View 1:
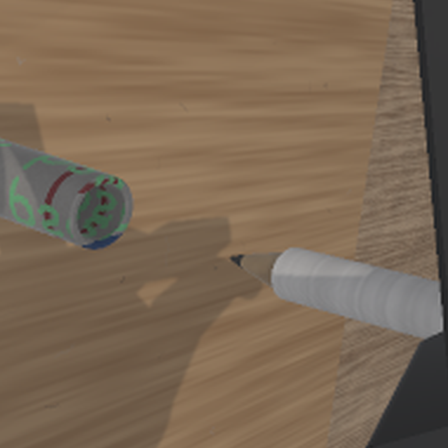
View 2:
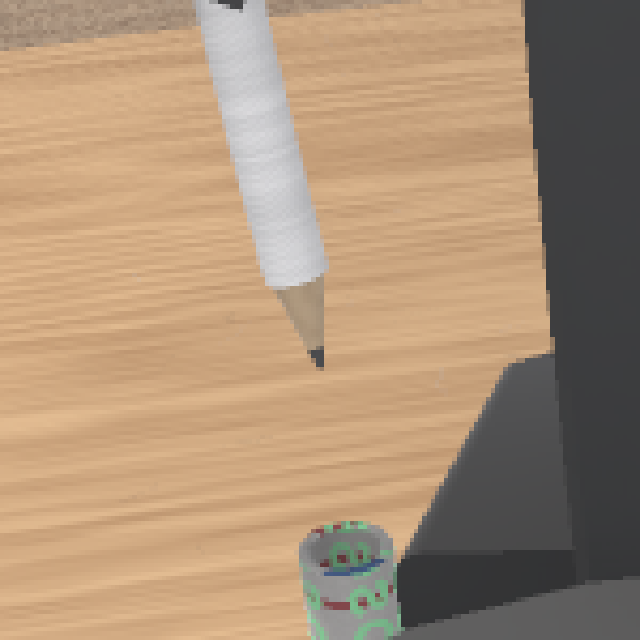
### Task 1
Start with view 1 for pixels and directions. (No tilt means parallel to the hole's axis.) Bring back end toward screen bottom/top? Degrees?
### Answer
Toward screen bottom, 3°
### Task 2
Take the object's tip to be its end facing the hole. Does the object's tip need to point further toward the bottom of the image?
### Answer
No
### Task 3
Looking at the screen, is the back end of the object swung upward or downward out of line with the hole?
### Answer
upward
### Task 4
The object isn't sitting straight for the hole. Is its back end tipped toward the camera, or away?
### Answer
Toward
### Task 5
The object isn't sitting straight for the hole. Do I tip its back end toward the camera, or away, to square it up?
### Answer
Away
